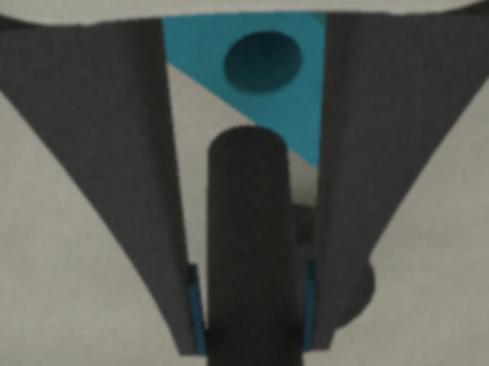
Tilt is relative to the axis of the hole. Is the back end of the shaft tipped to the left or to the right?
left
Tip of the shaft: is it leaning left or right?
Right.
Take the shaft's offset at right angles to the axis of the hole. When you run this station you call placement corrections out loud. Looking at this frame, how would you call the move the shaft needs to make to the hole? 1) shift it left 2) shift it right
2
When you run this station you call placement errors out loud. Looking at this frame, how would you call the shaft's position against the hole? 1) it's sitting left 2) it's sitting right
1
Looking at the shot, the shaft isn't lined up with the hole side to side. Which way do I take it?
Right
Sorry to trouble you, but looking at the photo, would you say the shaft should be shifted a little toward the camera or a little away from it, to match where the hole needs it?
toward
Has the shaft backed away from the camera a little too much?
Yes
